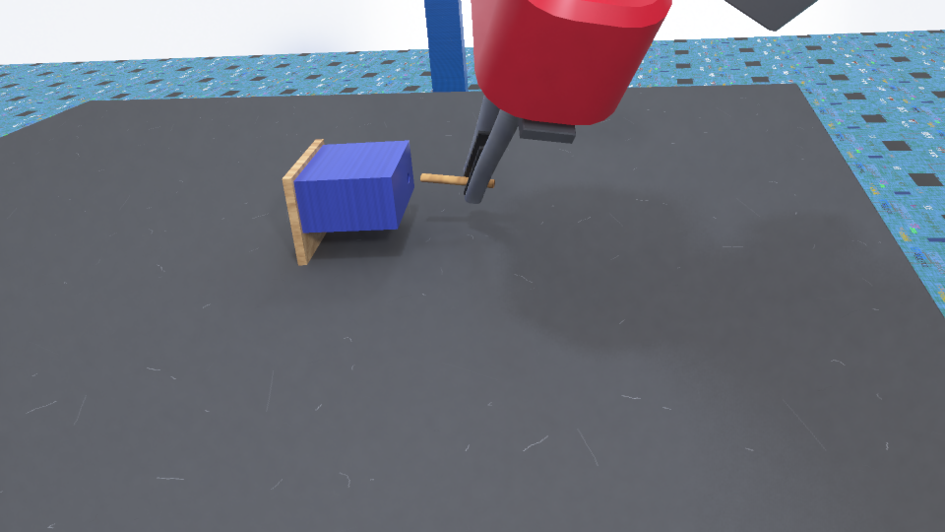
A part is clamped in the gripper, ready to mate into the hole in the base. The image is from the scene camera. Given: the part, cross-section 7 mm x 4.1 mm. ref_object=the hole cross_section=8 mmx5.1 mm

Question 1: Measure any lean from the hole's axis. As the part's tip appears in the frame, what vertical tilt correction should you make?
Tip tilted down

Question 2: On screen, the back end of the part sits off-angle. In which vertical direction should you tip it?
Up

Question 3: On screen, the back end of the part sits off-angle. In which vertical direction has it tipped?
Down
